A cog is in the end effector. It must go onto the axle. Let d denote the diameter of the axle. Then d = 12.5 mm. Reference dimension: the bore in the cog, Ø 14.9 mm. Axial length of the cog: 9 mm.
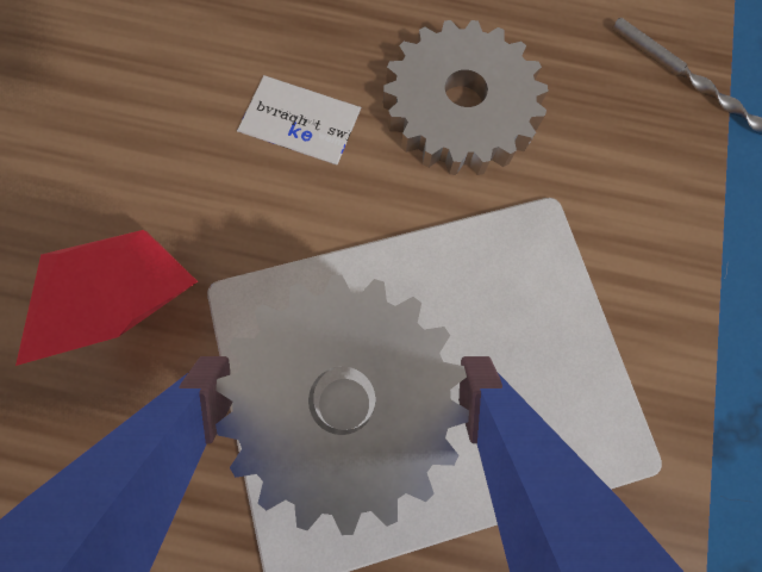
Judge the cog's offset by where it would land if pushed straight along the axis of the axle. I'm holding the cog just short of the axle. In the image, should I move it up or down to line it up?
down

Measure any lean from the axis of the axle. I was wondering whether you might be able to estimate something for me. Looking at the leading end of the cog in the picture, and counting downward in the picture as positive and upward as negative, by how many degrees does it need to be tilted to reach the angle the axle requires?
+6°

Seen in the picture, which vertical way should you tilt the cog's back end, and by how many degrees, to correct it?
Up, 6°

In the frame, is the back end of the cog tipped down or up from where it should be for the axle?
down
